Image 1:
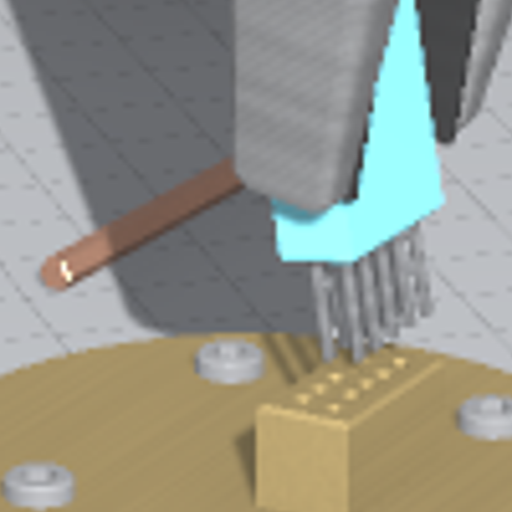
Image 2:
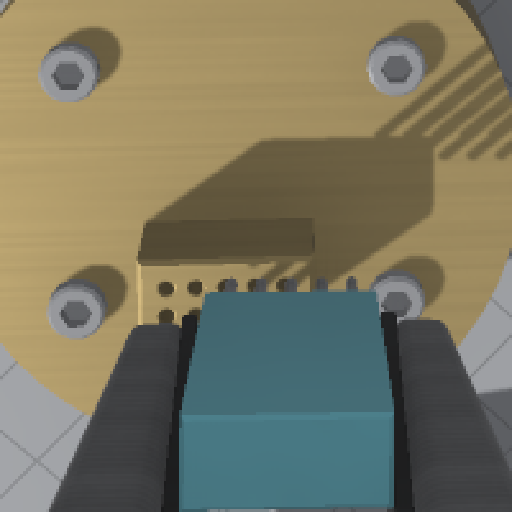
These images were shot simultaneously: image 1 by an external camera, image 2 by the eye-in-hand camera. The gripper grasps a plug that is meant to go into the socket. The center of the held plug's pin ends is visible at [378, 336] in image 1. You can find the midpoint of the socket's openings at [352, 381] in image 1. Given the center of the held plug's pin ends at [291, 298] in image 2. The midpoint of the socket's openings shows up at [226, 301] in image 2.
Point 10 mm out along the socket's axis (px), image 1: [355, 252]
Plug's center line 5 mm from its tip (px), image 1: [368, 271]
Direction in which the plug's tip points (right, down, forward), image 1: [0.14, 0.95, 0.27]
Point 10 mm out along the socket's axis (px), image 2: [220, 362]
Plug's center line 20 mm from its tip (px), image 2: [289, 383]
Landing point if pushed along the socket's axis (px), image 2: [291, 290]
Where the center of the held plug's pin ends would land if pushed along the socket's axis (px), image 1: [377, 355]
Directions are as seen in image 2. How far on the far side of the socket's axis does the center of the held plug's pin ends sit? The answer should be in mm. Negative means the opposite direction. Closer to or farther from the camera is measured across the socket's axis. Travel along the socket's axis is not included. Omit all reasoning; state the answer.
-1
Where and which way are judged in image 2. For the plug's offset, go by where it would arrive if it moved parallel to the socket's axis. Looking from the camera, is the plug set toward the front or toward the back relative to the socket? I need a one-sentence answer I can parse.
It is set toward the front.
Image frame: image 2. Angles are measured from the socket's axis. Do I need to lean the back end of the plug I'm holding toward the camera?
No.
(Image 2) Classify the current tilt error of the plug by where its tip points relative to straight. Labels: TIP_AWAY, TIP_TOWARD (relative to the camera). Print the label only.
TIP_AWAY
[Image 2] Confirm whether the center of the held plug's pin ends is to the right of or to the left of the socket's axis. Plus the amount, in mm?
6 mm right
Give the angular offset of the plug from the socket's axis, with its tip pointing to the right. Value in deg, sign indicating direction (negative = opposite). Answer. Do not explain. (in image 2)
1
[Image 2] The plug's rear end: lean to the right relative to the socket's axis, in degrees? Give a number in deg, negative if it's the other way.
-1
